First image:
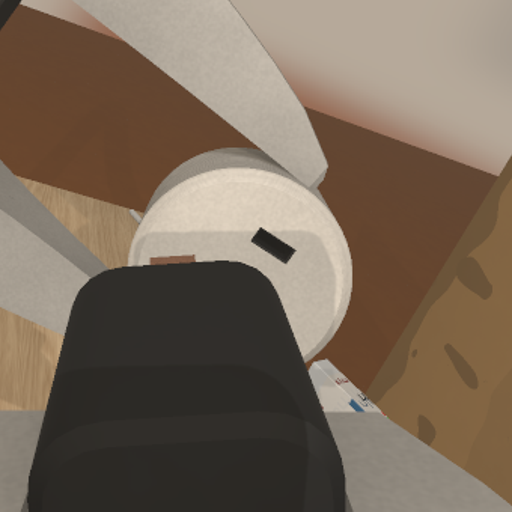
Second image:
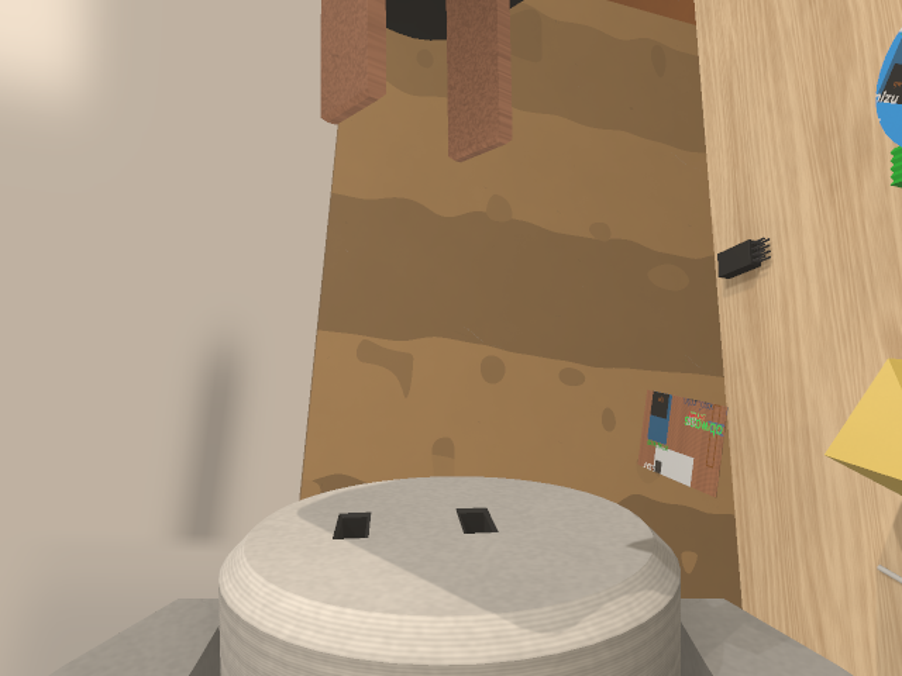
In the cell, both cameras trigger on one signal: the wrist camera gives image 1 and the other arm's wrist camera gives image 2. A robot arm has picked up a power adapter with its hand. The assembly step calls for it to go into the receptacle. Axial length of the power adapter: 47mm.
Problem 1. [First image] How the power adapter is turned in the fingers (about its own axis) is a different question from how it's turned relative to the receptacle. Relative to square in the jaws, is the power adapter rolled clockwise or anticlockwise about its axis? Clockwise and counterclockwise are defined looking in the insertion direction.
anticlockwise
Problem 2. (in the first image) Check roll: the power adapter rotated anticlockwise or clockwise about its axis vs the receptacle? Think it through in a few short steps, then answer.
Across its leading end, its midline runs from (153, 302) to (197, 299)
Matched to the receptacle, that would run from (156, 290) to (193, 312)
So it's rolled about 36° anticlockwise
Answer: anticlockwise
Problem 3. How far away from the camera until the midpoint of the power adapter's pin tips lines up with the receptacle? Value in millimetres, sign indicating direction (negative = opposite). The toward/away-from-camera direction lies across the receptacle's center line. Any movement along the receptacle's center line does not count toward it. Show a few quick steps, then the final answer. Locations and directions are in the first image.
The first image: leading end at (175, 301), receptacle at (254, 271)
The second image: leading end at (421, 133), receptacle at (414, 522)
Let g be the gap along the axis, d the offset away from the first image's camera, and s the offset to the right in the first image
s ≈ -12.9 mm
In the first image it looks 3.0 mm out along the axis: 0.33 g + 0.93 d + 0.13 s = 3.0
In the second image it looks 29.3 mm out along the axis: 0.95 g + 0.17 d + 0.25 s = 29.3
Solving: g = 35.6 mm, d = -7.6 mm
Answer: 7.6
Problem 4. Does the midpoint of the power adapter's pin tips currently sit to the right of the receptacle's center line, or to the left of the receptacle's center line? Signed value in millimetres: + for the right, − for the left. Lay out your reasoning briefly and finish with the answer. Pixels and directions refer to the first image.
Leading end at (175, 301), receptacle at (254, 271)
Gap along the axis ≈ 35.7 mm
Pushed straight in, it lands at (188, 231)
Its miss has a component of 67.1 px to the left
Scale that way ≈ 5.18 px/mm
Offset = 67.1 / 5.18 = 13.0 mm
Answer: -13.0
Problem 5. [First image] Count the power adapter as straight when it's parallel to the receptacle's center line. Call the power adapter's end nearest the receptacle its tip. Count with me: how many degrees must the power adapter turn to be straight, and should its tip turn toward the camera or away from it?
4 degrees, away from the camera.
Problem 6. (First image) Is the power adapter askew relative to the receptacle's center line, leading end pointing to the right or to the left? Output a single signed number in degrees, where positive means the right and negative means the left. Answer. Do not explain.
-6
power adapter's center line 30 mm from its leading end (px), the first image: (183, 434)
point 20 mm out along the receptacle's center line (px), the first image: (259, 312)
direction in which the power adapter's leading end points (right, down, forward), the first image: [-0.01, -0.24, 0.97]
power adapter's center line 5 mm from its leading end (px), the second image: (420, 72)
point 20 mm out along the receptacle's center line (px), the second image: (412, 329)
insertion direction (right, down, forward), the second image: [0.01, 1.00, 0.04]
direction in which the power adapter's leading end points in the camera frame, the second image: [0.01, 1.00, -0.09]
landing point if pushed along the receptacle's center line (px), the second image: (427, 581)
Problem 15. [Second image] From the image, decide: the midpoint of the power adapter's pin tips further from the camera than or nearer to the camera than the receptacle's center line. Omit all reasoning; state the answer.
nearer
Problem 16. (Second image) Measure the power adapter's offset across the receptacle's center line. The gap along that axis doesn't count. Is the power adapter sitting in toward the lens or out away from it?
in
